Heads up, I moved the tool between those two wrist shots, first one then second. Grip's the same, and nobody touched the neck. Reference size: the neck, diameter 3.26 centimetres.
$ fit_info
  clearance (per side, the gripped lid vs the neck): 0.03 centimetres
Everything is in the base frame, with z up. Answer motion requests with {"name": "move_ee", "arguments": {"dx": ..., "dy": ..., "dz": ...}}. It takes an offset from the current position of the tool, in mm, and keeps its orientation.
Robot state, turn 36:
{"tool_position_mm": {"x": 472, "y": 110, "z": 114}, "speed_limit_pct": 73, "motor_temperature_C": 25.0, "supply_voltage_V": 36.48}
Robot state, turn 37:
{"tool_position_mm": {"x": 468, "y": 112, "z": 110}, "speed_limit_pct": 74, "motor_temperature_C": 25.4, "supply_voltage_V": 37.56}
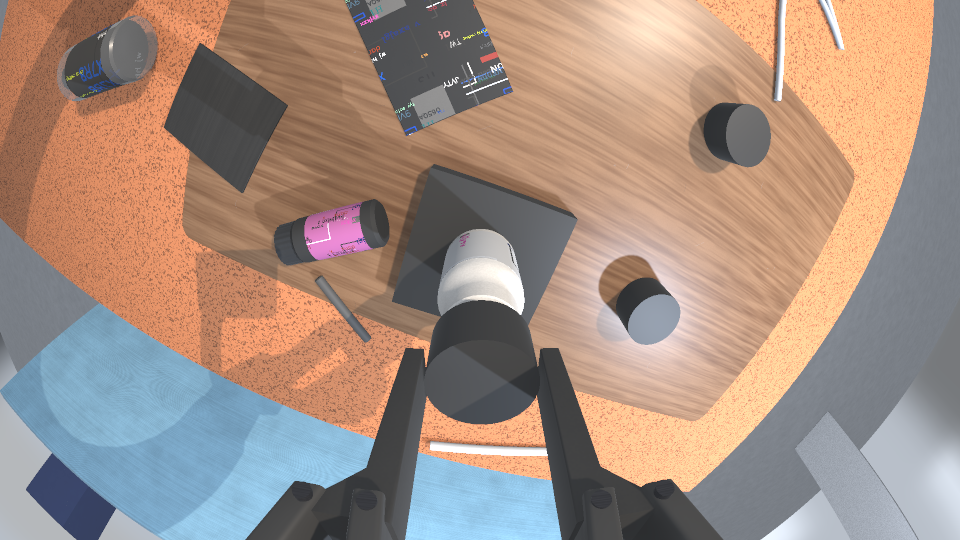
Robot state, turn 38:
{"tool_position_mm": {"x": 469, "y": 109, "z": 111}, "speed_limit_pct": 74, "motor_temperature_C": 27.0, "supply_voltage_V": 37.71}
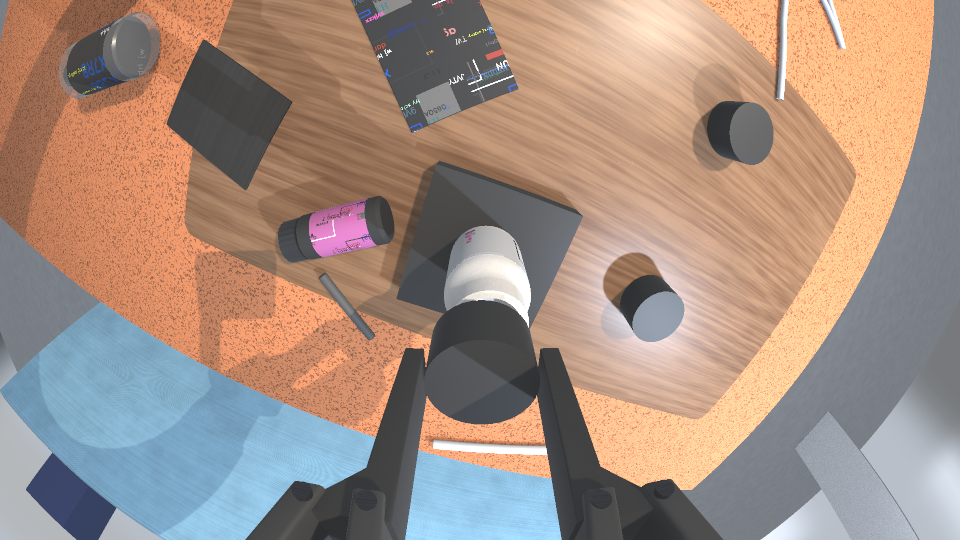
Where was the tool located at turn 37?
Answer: {"x": 468, "y": 112, "z": 110}

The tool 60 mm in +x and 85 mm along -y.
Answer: {"name": "move_ee", "arguments": {"dx": 60, "dy": -85, "dz": 0}}

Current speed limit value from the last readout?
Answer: 74%
